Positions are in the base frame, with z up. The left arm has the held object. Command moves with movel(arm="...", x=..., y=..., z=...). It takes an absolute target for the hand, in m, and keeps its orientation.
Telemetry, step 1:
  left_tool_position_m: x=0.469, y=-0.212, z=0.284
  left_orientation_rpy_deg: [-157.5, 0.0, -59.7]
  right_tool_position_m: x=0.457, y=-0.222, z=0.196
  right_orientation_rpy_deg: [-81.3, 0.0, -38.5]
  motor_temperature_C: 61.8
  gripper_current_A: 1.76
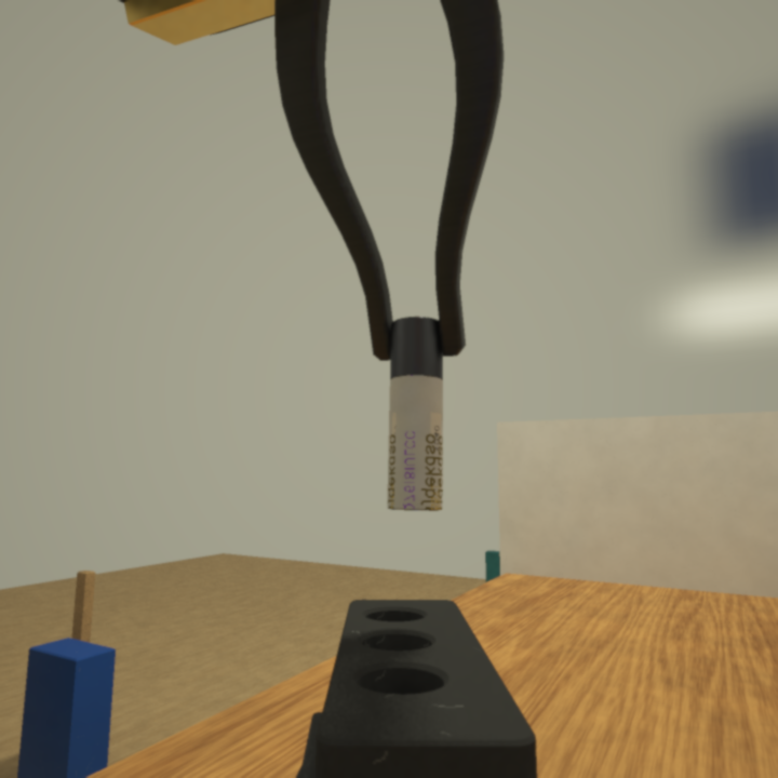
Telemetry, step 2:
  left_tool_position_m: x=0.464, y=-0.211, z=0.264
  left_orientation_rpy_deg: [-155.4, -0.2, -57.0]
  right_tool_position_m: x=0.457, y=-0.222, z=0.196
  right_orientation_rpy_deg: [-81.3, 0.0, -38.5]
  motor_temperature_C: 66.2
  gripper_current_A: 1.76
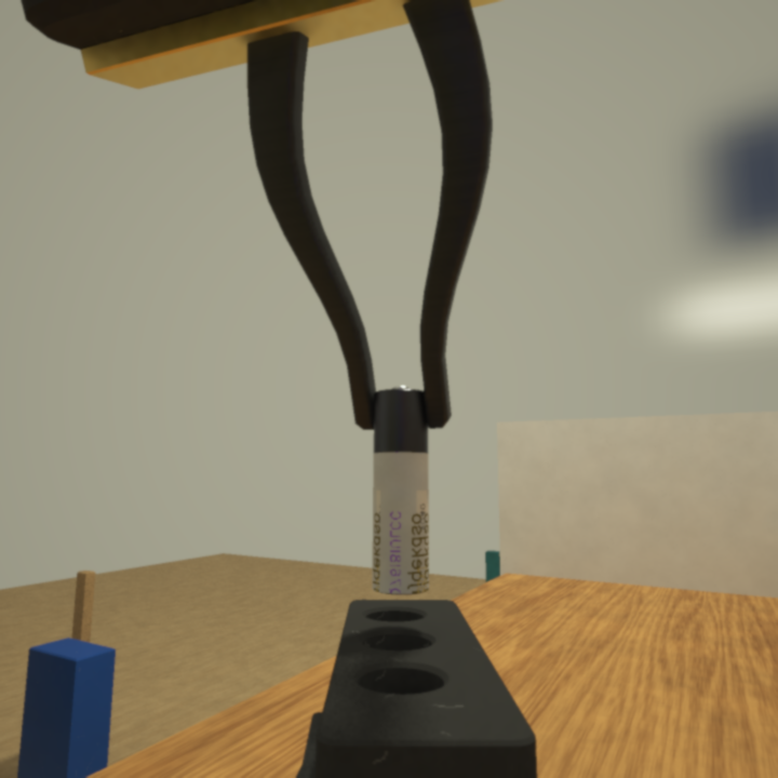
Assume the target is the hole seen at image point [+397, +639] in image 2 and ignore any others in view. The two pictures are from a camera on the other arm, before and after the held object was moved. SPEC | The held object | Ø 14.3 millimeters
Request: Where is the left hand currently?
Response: x=0.464, y=-0.211, z=0.264
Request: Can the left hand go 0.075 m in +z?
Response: movel(arm="left", x=0.464, y=-0.211, z=0.339)
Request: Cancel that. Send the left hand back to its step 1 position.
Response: movel(arm="left", x=0.469, y=-0.212, z=0.284)
